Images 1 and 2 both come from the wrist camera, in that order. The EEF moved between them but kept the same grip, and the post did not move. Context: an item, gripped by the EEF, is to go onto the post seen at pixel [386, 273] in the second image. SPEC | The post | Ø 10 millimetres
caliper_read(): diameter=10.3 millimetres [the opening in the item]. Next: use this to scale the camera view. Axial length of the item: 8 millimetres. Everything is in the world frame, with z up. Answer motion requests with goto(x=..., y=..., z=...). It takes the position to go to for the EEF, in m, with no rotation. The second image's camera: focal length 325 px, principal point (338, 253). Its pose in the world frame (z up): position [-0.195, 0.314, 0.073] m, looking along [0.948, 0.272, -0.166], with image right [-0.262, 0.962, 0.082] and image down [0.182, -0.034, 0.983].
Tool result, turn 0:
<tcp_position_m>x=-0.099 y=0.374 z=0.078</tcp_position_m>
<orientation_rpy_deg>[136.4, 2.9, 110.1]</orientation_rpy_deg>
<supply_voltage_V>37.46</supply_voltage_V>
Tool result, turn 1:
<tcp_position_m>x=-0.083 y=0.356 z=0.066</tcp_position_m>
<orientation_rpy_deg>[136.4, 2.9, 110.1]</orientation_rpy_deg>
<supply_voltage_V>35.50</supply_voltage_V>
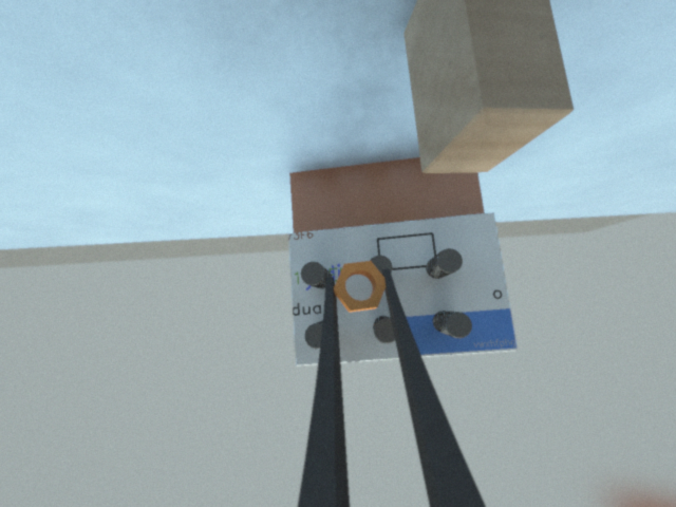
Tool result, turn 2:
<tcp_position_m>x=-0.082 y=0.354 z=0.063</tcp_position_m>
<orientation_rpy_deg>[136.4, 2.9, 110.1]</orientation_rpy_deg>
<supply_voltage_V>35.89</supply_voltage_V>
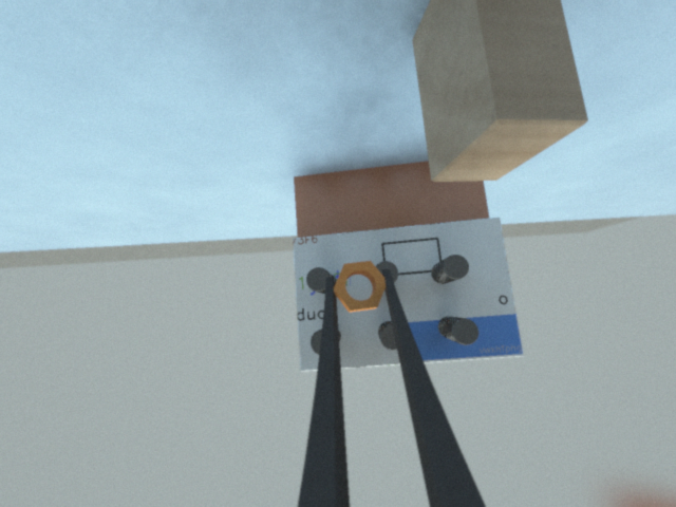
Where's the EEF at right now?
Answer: x=-0.082 y=0.354 z=0.063
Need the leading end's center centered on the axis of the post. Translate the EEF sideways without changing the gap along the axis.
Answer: goto(x=-0.086, y=0.364, z=0.057)
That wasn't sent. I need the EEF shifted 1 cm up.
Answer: goto(x=-0.082, y=0.354, z=0.073)
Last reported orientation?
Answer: [136.4, 2.9, 110.1]
